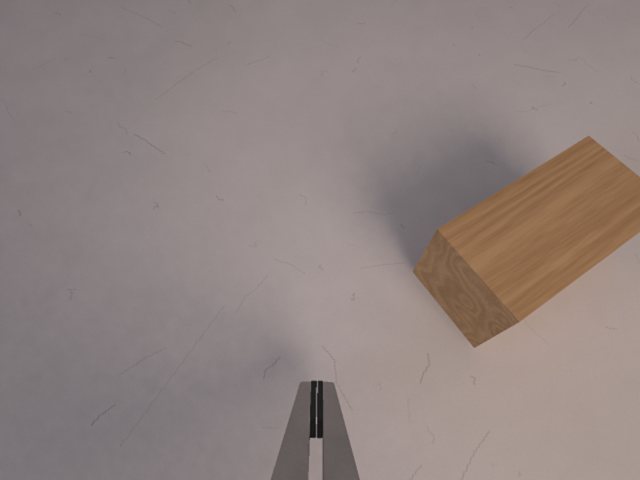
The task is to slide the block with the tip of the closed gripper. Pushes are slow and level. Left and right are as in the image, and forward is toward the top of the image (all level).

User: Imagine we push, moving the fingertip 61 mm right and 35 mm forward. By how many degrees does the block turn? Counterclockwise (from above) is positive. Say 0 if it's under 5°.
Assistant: 0

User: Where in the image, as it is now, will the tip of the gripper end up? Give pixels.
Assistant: [478, 291]

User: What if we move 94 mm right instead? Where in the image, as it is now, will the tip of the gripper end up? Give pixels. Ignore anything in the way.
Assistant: [594, 389]

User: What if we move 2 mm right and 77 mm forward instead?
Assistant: [321, 196]

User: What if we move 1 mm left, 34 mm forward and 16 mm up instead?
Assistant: [314, 276]
